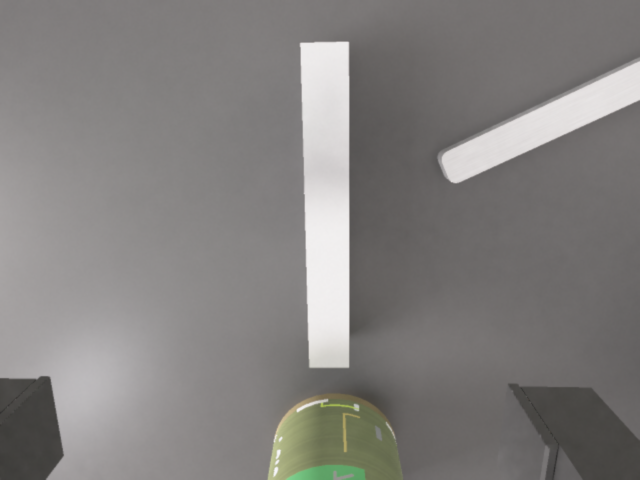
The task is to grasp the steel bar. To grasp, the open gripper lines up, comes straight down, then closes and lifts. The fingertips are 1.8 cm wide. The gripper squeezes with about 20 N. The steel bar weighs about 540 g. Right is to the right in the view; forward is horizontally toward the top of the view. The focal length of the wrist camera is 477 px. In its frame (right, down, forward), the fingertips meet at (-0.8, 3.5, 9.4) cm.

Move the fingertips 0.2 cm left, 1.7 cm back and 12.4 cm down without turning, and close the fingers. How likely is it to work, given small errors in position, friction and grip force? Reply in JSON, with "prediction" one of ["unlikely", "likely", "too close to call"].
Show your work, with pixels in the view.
Open fingertips: (209, 276) and (399, 278)
Their height above the table: 1.5 cm
Way in: clear.
The fingers overlap it by 1.3 cm from their tips.
Width at the pads: 1.9 cm
Once gripped, the pads press on it head-on.
Weight: about 540 g
Center of mass: (327, 212), 3.0 cm horizontally from the middle of where it's gripped
The pads can hold that.
Answer: {"prediction": "likely"}
